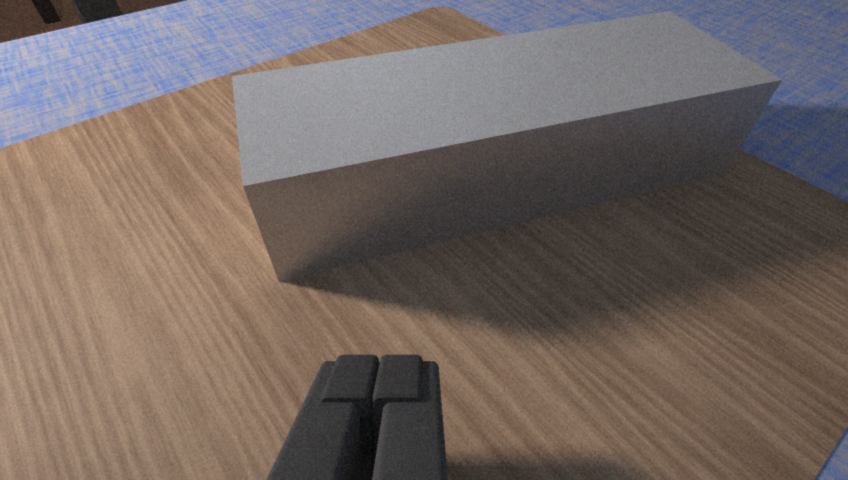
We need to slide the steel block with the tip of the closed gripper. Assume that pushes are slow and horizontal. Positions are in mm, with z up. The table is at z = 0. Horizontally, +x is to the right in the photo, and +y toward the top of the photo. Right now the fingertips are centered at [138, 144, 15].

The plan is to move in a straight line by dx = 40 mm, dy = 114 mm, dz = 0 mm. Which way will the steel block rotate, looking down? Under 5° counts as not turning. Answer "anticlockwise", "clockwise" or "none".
clockwise
